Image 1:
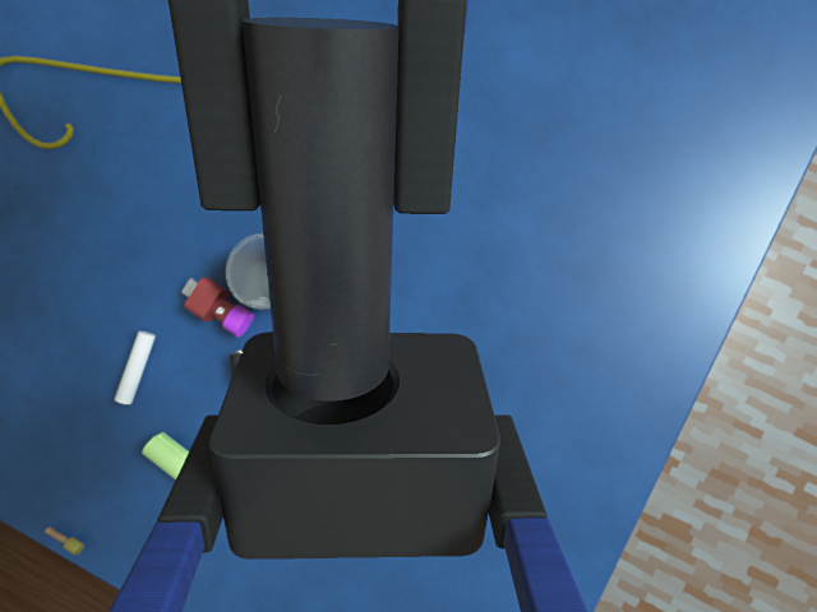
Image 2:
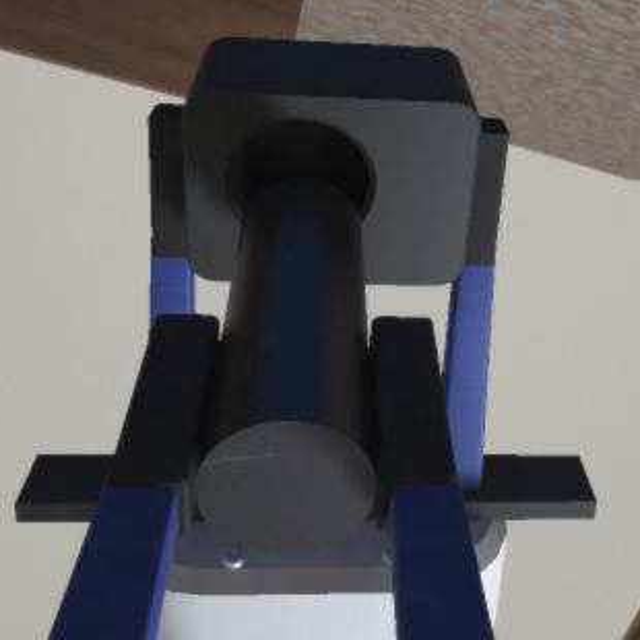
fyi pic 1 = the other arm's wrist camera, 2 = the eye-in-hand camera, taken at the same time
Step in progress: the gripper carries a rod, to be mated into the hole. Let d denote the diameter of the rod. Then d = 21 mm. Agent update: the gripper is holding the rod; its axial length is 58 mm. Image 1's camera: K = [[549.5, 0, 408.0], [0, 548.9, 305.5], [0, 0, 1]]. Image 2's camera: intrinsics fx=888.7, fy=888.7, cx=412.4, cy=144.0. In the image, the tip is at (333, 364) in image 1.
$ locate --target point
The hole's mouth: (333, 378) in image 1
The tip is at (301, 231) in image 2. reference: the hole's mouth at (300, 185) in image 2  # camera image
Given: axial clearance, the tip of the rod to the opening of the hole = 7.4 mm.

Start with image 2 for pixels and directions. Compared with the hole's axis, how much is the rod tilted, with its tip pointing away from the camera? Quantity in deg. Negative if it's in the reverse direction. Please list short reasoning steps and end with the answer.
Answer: Tip at (301, 231)
50 mm back along its center line: (289, 441)
If it were straight, that would be at (288, 441)
The difference has a component of 0.4 px towards the camera
At about 6.11 px/mm, that's 0.4 / 6.11 = 0.1 mm
Its back end leans asin(0.1 / 50) = 0° that way
=> 0

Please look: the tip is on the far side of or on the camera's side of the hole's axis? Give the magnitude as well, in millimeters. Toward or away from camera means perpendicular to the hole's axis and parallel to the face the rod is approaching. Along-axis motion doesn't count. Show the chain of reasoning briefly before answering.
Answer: Image 2: tip at (301, 231), hole at (300, 185)
Image 1: tip at (333, 364), hole at (333, 378)
Let g be the gap along the axis, d the offset away from image 2's camera, and s the offset to the right in image 2
s ≈ 0.7 mm
In image 2 it looks 8.1 mm out along the axis: 0.47 g + 0.88 d = 8.1
In image 1 it looks 2.6 mm out along the axis: 0.79 g - 0.61 d - 0.08 s = 2.6
Solving: g = 7.4 mm, d = 5.2 mm
=> Far side, 5.2 mm

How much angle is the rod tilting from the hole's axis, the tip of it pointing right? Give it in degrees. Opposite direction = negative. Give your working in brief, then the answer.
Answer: Tip at (301, 231)
50 mm back along its center line: (289, 441)
If it were straight, that would be at (288, 441)
The difference has a component of 0.9 px right
At about 8.11 px/mm, that's 0.9 / 8.11 = 0.1 mm
Its back end leans asin(0.1 / 50) = 0° that way
=> 0
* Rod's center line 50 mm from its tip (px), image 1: (324, 83)
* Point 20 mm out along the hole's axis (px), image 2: (296, 244)
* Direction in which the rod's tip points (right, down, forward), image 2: [-0.08, -0.43, 0.90]
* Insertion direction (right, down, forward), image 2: [-0.08, -0.43, 0.90]
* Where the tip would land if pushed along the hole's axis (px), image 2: (303, 210)
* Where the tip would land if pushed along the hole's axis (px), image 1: (334, 395)

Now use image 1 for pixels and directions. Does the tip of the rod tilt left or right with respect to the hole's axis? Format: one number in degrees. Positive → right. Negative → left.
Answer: 0
